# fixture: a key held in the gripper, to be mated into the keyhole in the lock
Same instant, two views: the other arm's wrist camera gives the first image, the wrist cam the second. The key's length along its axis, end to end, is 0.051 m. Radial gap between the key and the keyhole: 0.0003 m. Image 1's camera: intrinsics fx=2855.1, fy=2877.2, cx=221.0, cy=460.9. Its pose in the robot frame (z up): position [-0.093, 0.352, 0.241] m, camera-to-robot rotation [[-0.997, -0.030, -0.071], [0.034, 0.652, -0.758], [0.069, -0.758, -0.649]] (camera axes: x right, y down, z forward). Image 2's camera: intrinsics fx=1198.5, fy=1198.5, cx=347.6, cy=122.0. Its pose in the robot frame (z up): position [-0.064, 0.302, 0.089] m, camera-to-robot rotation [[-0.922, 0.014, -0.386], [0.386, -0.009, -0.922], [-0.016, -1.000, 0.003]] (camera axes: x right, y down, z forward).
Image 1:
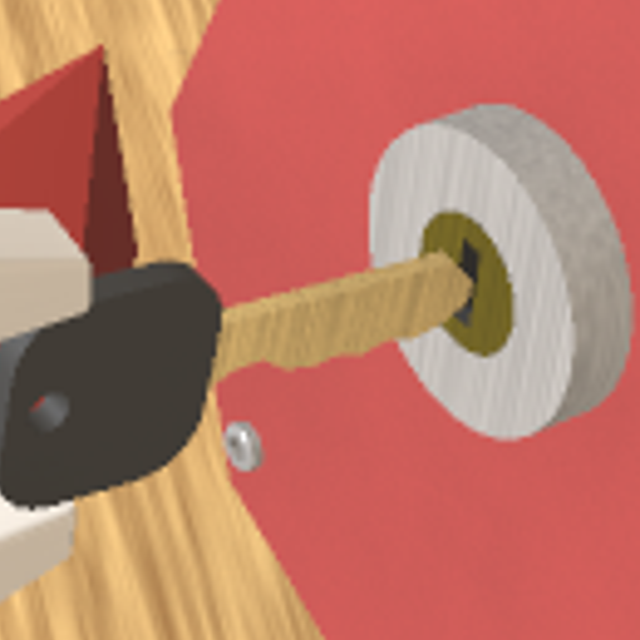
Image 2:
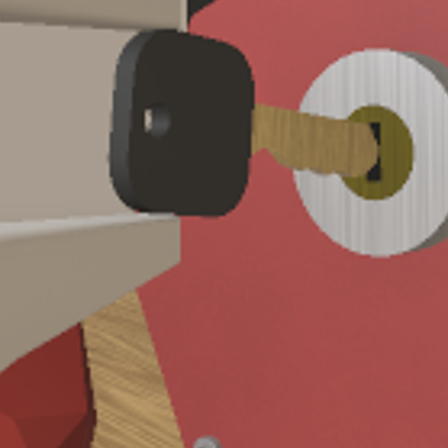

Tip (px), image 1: (463, 285)
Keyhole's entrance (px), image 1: (466, 283)
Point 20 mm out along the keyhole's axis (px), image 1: (288, 350)
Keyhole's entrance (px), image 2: (373, 152)
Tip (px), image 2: (372, 153)
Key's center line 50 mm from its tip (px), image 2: (124, 115)
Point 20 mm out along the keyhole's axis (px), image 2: (288, 156)
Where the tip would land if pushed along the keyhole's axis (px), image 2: (373, 153)
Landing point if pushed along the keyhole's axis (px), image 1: (466, 284)

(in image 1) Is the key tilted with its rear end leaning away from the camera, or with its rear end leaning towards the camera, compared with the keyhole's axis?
Towards

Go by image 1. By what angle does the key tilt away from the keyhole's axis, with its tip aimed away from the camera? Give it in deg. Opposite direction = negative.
5

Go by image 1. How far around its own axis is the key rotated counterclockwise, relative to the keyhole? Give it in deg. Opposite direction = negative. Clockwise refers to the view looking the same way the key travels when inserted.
-1
